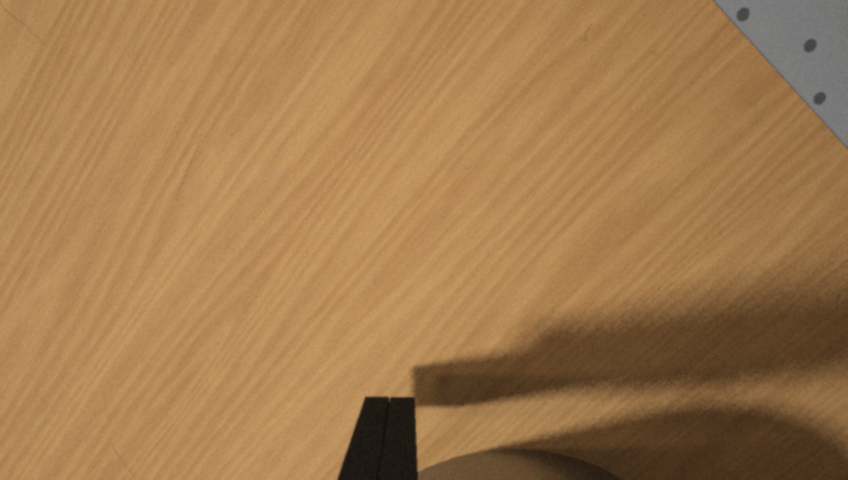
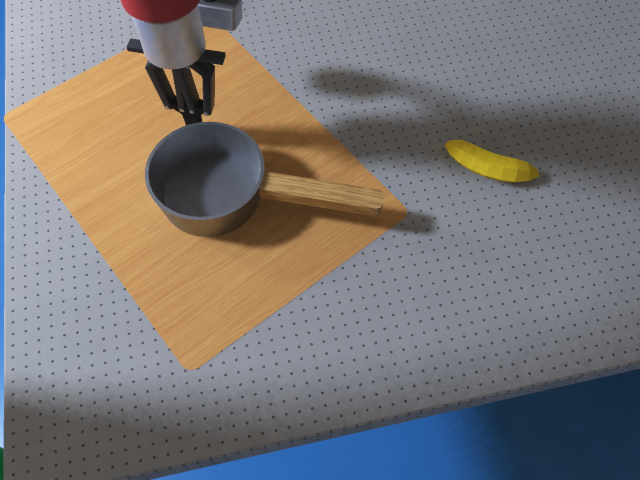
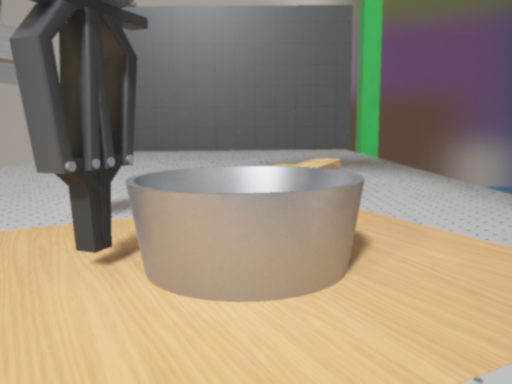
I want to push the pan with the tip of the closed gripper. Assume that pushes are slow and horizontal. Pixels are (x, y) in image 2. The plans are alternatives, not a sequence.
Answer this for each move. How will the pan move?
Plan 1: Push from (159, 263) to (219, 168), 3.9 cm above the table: It slides along with almost no turn.
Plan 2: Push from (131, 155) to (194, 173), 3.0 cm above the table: It slides along with almost no turn.
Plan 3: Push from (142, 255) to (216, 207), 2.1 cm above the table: It slides, and turns counterclockwise by about 20° (seen from above).
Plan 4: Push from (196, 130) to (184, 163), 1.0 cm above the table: It slides, and turns counterclockwise by about 15° (seen from above).
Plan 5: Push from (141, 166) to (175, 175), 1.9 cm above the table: It slides along with almost no turn.
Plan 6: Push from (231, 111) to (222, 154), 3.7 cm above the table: It slides along with almost no turn.
